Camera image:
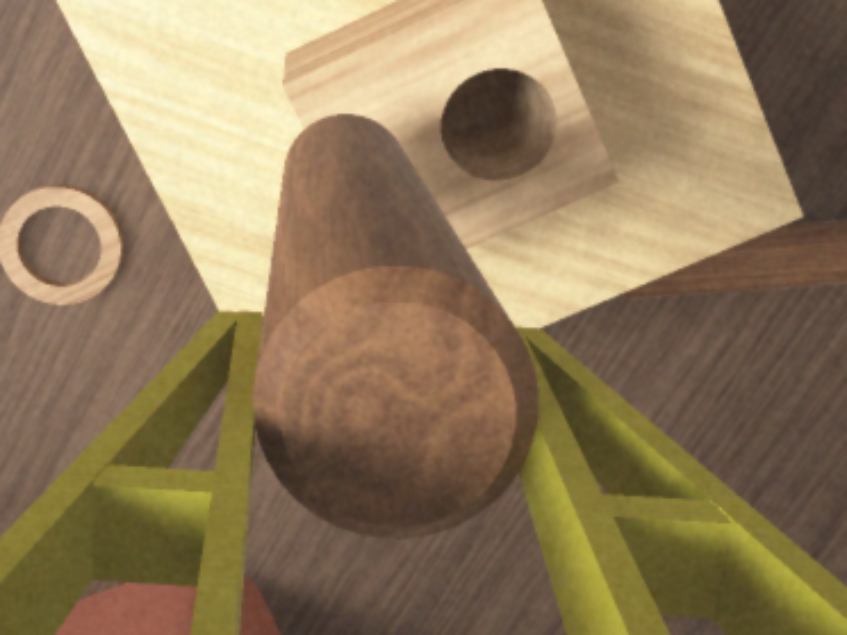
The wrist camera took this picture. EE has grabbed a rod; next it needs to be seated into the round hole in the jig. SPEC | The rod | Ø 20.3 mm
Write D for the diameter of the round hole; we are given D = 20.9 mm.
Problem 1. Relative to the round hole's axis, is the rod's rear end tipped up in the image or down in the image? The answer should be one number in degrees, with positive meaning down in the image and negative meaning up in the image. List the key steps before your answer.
Tip at x=345, y=173
50 mm back along its center line: x=360, y=246
If it were straight, that would be at x=362, y=288
The difference has a component of 41.4 px up in the image
At about 8.08 px/mm, that's 41.4 / 8.08 = 5.1 mm
Its rear end leans asin(5.1 / 50) = 6° that way, so its tip points down in the image
=> -6
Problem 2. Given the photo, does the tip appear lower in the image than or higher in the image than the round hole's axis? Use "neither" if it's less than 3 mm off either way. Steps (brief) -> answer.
Tip at x=345, y=173, round hole at x=498, y=125
Gap along the axis ≈ 18.5 mm
Pushed straight in, it lands at x=340, y=146
Its miss has a component of 21.9 px down in the image
Scale that way ≈ 5.37 px/mm
Offset = 21.9 / 5.37 = 4.1 mm
=> lower
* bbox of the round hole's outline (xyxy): [440, 68, 556, 180]
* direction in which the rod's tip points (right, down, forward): [0.04, -0.12, 0.99]
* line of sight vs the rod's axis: 10 degrees
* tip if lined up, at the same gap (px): x=519, y=150
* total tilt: 6 degrees
